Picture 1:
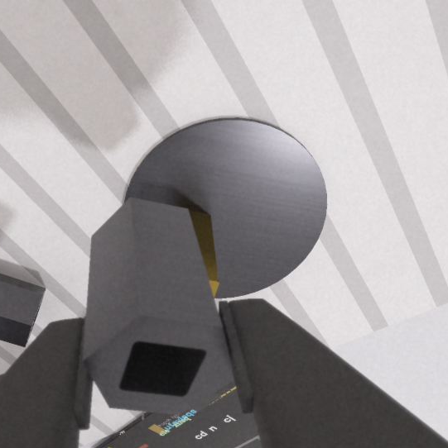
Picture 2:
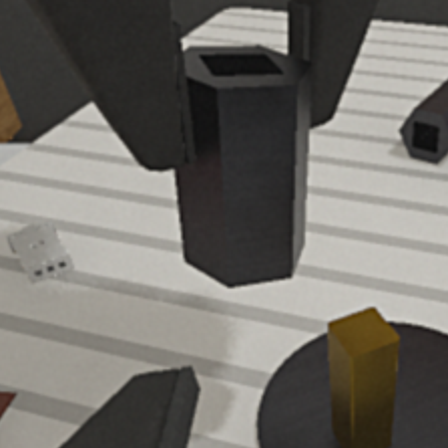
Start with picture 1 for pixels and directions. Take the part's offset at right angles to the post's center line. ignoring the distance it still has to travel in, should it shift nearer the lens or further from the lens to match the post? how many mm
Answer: further from the lens, 26.0 mm

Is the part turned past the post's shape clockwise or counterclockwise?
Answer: clockwise

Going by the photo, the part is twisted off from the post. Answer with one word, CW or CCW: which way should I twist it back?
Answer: CCW

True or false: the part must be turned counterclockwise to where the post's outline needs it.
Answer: True

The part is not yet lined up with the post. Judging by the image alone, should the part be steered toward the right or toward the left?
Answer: Toward the right

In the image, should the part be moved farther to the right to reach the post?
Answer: Yes

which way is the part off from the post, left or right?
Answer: left

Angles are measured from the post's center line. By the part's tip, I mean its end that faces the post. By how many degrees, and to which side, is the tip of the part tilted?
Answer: 7° to the left
